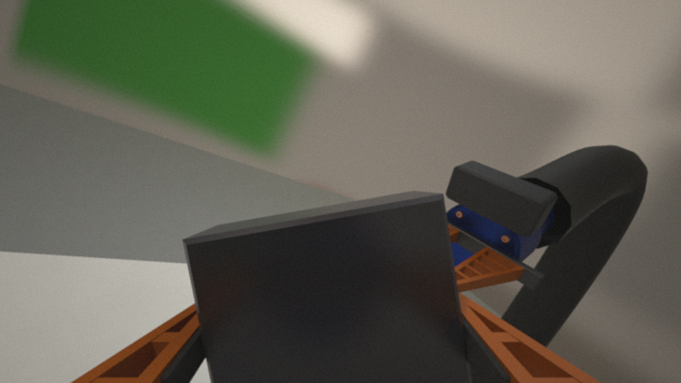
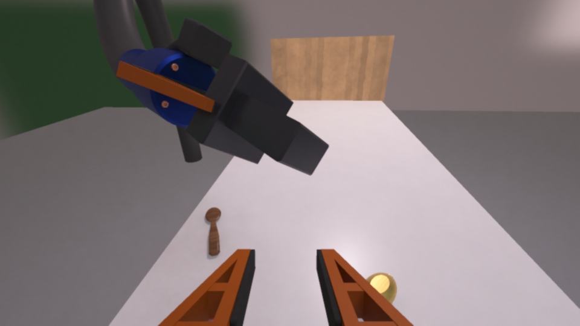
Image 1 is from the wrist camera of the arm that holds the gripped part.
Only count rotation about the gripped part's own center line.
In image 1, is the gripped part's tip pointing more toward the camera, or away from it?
Away

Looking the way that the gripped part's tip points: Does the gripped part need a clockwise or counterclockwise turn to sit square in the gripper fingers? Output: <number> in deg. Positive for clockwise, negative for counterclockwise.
+10

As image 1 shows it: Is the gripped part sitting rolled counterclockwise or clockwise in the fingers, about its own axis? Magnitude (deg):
Counterclockwise, 10°

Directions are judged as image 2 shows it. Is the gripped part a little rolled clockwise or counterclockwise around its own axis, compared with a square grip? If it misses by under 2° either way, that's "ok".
Clockwise

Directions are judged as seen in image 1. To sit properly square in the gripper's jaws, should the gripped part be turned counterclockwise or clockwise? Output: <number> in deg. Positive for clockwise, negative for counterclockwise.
+10

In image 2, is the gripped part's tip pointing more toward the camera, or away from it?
Toward
